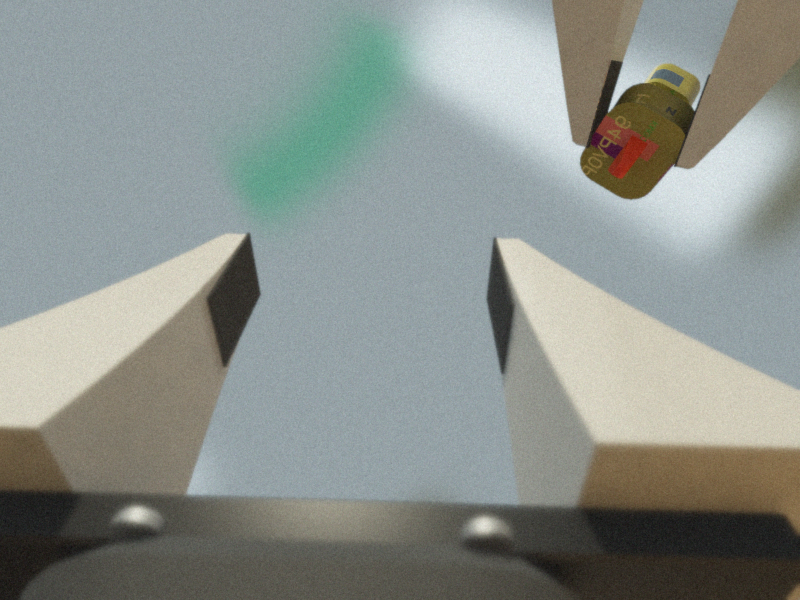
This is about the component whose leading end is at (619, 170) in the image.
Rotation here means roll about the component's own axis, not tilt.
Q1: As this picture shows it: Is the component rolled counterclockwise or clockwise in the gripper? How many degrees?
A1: Clockwise, 19.6 degrees

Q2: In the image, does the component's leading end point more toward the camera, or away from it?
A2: Toward

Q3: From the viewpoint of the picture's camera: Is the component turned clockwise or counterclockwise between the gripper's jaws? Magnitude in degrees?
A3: Clockwise, 19.6 degrees

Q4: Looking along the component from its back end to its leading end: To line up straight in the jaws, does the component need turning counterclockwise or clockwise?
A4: Clockwise
